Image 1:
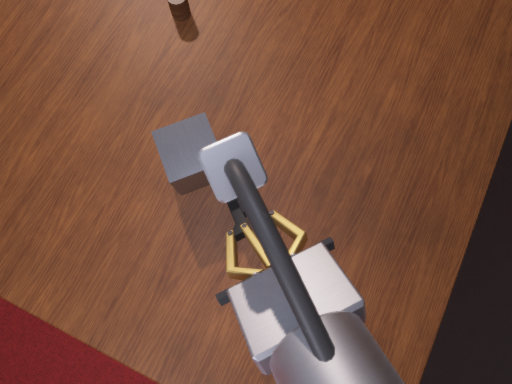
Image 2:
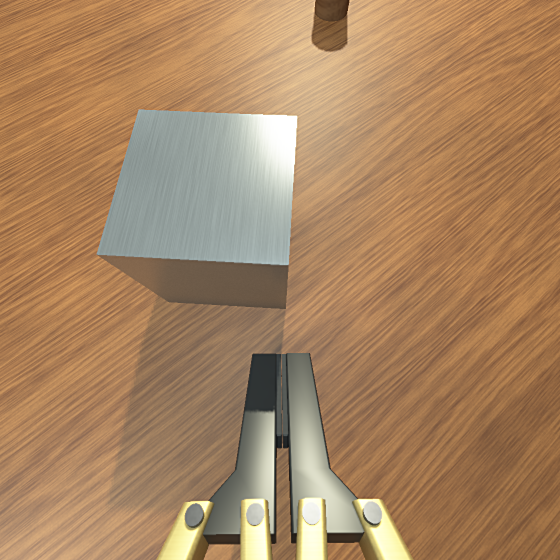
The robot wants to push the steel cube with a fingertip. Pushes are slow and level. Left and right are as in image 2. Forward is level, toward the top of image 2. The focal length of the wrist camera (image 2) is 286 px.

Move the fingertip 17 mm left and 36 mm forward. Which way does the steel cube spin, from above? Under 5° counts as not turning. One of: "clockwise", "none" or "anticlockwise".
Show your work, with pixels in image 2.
The push goes from [281, 360] to [244, 278].
In image 2, it goes mostly up.
The center of mass is at [222, 223]. Projected to the push's height, it's at [230, 243].
The push's line passes through the center of mass.
Pushing up, through the center of mass, slides it with almost no turn.
Answer: none
